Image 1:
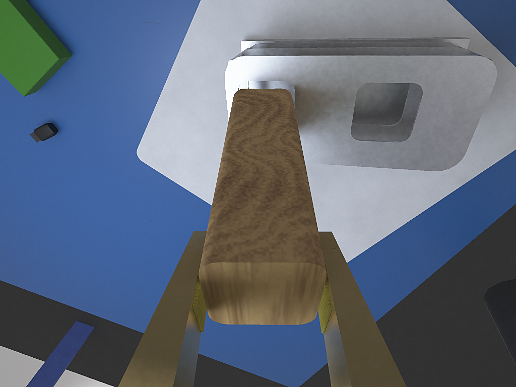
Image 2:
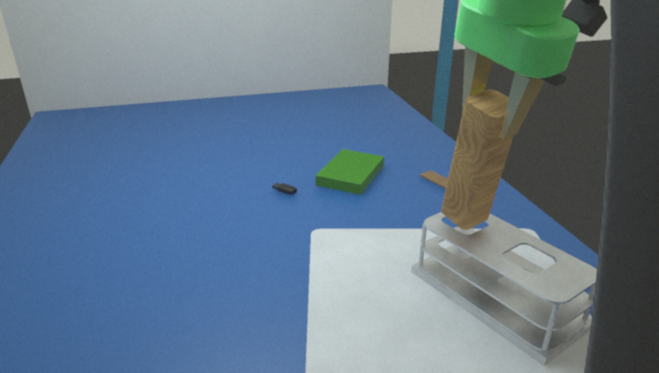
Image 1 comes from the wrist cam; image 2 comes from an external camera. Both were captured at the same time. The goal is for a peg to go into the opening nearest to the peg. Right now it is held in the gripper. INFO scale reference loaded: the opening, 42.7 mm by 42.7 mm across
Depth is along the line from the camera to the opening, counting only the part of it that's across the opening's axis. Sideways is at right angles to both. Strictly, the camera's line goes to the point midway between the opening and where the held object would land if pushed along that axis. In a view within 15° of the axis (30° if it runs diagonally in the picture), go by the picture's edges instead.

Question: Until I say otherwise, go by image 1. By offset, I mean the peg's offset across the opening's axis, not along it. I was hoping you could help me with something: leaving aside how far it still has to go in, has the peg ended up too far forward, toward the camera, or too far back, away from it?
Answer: back

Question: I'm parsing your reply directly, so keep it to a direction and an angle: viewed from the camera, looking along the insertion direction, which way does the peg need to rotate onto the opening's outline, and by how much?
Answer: counterclockwise 2°

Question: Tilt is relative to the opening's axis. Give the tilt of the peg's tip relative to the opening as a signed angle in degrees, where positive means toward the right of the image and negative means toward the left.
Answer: -12°
